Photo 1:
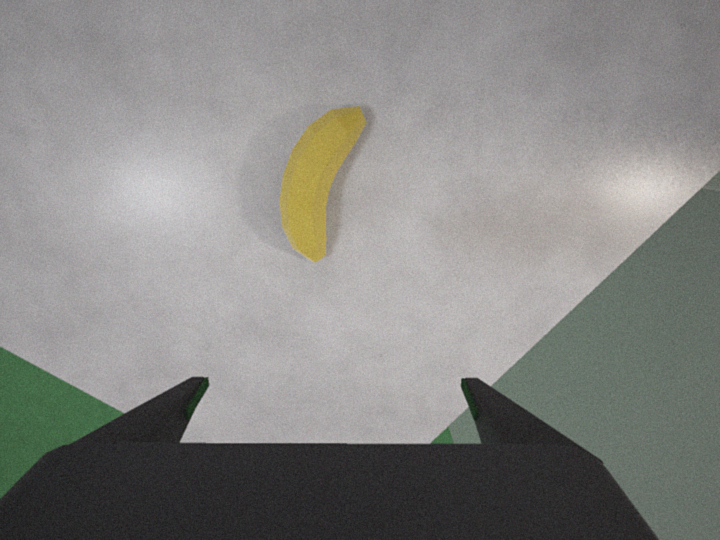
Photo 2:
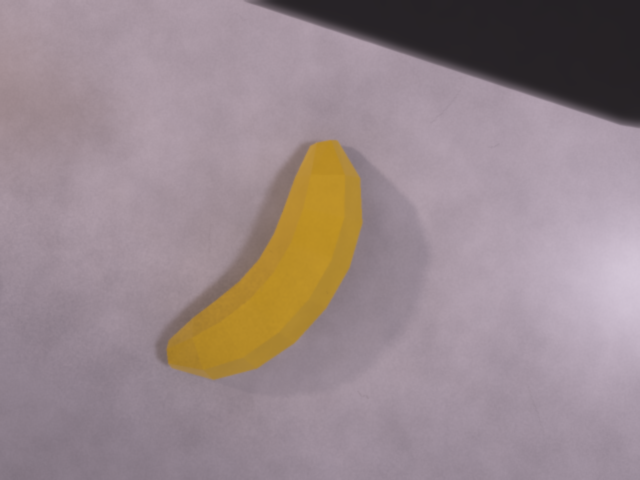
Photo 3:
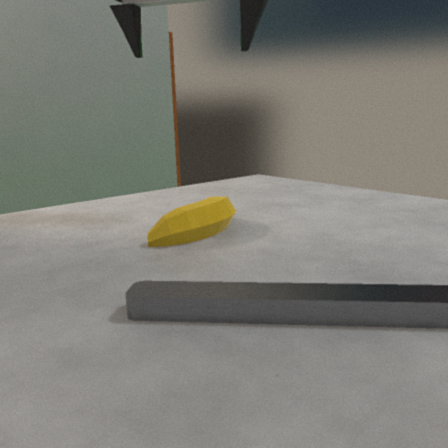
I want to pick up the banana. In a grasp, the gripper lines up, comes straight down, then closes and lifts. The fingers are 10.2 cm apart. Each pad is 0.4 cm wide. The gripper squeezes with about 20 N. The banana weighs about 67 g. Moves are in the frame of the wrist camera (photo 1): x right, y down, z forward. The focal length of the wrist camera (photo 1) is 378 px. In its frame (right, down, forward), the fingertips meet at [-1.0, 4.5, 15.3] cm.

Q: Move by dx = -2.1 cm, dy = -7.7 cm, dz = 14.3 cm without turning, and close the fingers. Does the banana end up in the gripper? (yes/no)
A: yes

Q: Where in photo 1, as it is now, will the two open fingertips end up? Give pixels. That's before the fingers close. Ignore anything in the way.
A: [254, 228] and [385, 229]

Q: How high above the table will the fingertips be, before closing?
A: 0.4 cm

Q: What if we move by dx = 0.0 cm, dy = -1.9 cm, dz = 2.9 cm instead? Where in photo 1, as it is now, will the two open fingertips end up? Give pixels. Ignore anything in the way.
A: [232, 324] and [444, 325]

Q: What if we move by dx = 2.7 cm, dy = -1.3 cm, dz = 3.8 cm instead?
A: [292, 334] and [493, 334]

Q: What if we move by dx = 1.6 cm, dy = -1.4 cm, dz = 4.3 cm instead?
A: [273, 329] and [469, 330]

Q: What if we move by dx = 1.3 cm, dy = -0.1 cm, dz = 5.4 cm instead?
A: [271, 350] and [457, 350]

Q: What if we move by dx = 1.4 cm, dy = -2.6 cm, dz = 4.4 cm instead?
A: [269, 306] and [464, 307]

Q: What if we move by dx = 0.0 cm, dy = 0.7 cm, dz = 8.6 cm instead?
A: [263, 352] and [424, 353]

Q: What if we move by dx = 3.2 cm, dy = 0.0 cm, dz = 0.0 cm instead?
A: [288, 381] and [540, 381]

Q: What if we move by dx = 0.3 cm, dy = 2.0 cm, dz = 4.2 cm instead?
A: [247, 396] and [444, 397]
